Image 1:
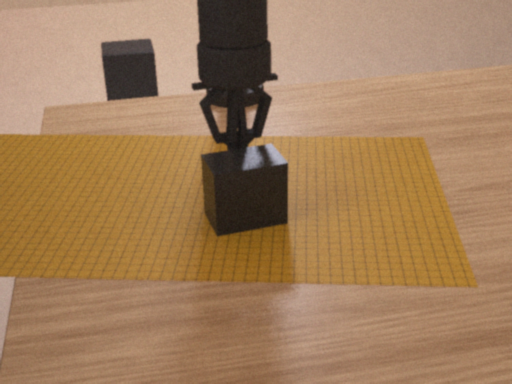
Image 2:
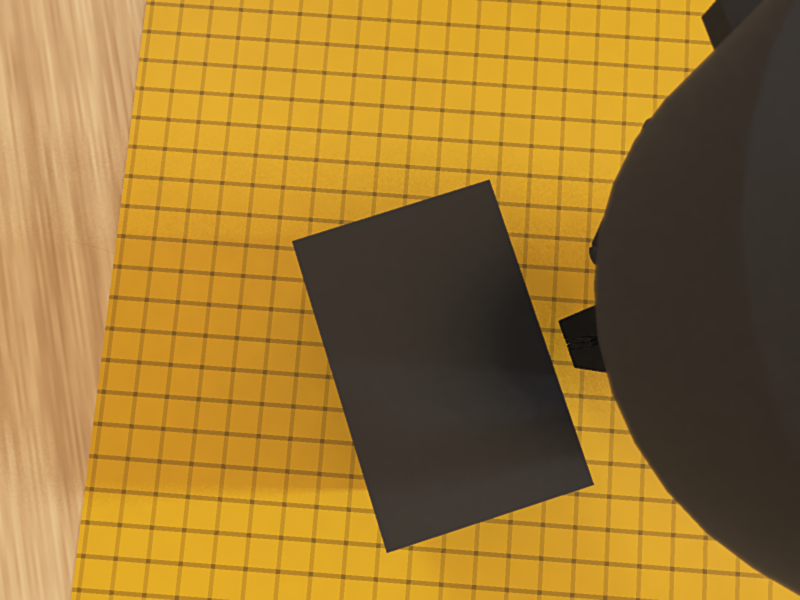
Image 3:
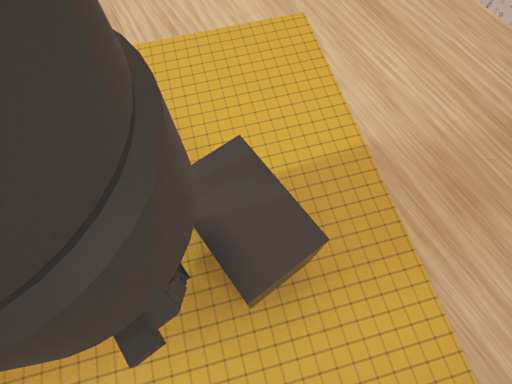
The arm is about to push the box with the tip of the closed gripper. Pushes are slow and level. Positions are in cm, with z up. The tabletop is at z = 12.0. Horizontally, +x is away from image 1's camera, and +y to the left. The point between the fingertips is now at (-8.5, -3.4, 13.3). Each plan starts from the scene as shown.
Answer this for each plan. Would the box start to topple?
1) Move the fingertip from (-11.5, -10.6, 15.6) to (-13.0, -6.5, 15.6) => No
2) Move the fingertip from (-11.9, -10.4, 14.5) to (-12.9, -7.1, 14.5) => No
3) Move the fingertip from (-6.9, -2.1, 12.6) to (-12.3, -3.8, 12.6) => No
